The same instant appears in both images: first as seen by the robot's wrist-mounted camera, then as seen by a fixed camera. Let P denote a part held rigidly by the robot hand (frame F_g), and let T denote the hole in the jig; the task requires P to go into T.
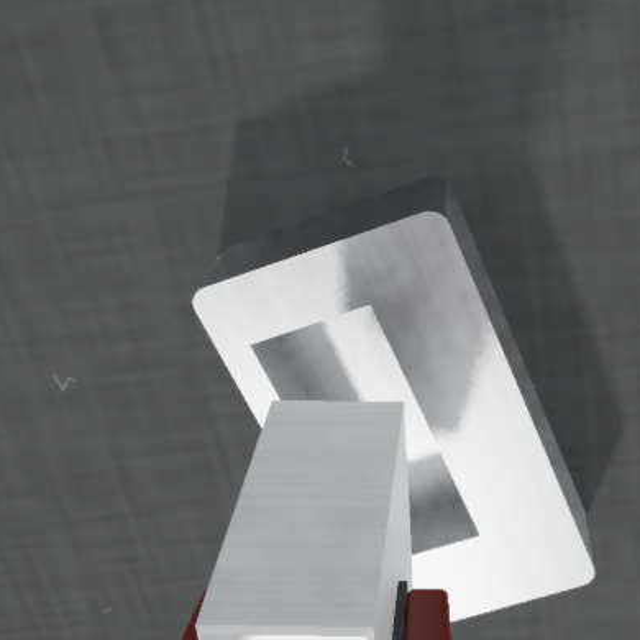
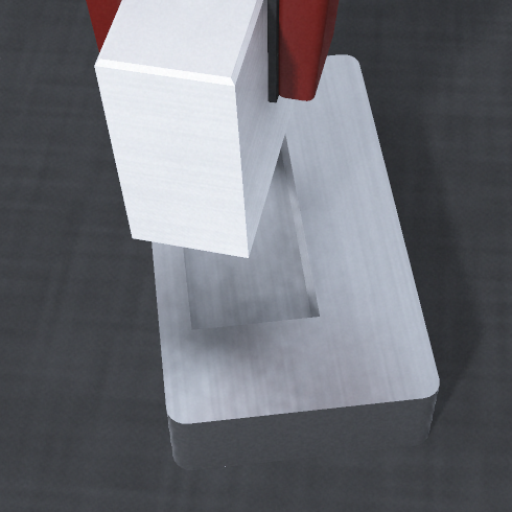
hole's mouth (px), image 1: (371, 445)
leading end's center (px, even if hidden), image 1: (350, 522)
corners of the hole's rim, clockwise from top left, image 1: (249, 344), (370, 304), (480, 536), (372, 567)
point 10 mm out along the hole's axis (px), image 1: (365, 481)
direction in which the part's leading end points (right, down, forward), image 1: [0.01, -0.47, 0.88]
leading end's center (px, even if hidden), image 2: (228, 134)
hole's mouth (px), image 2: (239, 208)
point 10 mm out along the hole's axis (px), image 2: (237, 172)
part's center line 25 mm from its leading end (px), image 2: (218, 29)
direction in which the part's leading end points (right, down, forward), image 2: [0.05, 0.54, 0.84]
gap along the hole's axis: 19.9 mm
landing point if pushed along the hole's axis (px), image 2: (231, 208)
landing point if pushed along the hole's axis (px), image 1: (363, 447)

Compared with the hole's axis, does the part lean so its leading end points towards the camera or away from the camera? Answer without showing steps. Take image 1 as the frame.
towards

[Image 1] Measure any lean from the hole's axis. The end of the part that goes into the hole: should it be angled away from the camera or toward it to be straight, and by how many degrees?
Away from the camera, 4°

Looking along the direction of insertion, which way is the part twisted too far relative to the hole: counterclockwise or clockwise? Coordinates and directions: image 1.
clockwise

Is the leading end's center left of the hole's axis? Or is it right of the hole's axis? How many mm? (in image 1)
left, 1.2 mm

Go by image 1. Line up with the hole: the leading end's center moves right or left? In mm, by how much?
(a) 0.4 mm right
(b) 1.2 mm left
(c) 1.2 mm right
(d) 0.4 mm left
c

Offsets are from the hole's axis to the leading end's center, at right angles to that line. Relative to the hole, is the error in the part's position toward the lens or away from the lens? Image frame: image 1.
Away from the lens

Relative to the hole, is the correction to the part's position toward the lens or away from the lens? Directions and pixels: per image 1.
Toward the lens

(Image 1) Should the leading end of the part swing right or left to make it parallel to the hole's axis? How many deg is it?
0°

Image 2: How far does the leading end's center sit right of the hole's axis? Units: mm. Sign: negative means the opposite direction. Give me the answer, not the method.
-1.5
